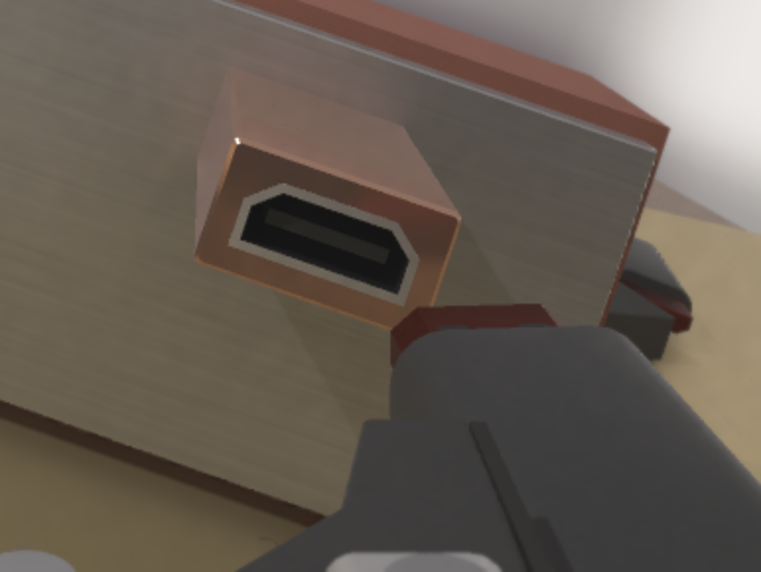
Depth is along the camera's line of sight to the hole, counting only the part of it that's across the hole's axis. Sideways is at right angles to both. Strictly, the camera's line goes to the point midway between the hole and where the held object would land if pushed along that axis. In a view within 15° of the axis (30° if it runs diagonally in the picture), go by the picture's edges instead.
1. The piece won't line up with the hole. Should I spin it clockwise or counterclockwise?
Spin it 19° clockwise.
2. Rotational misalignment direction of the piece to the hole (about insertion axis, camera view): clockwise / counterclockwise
counterclockwise
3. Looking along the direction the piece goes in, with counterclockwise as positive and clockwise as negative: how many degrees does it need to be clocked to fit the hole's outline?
-19°
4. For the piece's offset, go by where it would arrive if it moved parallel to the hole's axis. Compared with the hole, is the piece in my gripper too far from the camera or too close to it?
It's too far from the camera.
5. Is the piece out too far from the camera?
Yes
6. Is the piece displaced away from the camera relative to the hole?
Yes
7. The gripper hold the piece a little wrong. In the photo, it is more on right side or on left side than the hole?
Right side
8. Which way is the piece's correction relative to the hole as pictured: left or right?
Left
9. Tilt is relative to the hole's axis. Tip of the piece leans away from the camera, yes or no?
No
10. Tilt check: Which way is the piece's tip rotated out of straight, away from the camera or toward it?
The tip is rotated 3° toward the camera.
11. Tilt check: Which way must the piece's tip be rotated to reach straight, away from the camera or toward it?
The tip must be rotated 3° away from the camera.
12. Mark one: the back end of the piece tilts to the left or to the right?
right
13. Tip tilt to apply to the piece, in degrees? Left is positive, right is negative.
-3°
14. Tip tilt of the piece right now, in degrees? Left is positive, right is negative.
+3°
